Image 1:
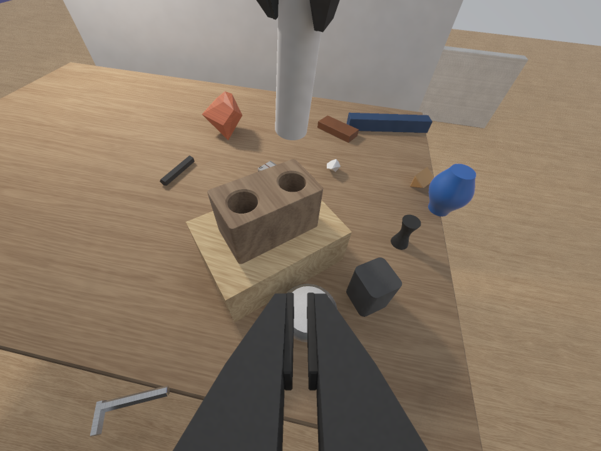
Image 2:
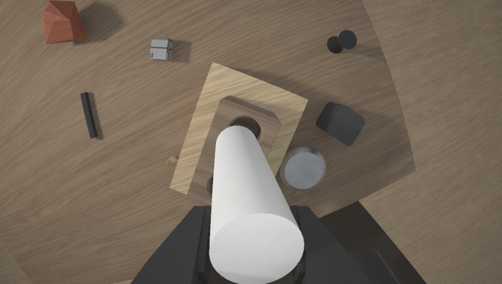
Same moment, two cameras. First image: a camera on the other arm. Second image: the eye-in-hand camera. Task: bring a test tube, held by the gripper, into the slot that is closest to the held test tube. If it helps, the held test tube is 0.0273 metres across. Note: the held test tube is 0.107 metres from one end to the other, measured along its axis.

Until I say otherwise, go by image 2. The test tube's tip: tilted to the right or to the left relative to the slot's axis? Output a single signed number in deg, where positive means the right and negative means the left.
-6
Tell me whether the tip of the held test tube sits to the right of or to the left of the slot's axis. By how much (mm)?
left, 4 mm
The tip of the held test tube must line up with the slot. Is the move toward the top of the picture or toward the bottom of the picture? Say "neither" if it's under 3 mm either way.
neither
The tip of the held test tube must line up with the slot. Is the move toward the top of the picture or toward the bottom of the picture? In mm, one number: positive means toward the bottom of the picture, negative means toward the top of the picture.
2
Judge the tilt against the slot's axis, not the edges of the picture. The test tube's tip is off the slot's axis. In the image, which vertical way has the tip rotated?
Up
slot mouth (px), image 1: (292,180)
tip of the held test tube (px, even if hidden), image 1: (291,130)
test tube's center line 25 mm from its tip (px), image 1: (293,103)
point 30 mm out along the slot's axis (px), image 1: (293,156)
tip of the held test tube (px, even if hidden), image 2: (236,145)
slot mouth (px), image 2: (245,133)
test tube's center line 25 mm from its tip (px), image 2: (238,158)
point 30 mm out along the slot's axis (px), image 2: (244,140)
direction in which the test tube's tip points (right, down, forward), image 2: [-0.11, -0.27, 0.96]
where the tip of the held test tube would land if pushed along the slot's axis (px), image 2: (239,130)
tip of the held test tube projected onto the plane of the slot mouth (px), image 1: (289,178)
